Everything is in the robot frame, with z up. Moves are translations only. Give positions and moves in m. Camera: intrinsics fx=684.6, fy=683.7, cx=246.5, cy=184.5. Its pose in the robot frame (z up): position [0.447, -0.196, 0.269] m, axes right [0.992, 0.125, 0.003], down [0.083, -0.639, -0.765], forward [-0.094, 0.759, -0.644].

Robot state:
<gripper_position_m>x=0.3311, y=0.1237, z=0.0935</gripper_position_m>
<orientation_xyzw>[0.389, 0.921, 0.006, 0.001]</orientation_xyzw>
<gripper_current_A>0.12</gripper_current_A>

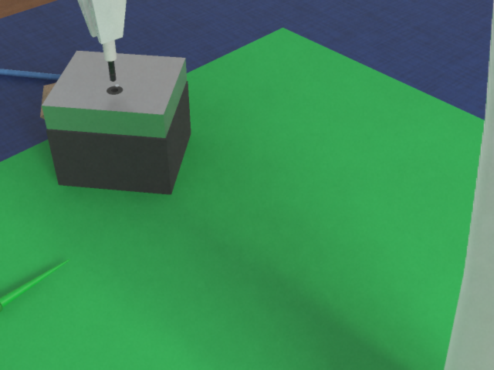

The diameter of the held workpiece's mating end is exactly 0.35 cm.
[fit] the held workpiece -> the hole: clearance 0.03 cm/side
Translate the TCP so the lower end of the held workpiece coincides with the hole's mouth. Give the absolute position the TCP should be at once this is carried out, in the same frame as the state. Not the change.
x=0.3305, y=0.1256, z=0.0858
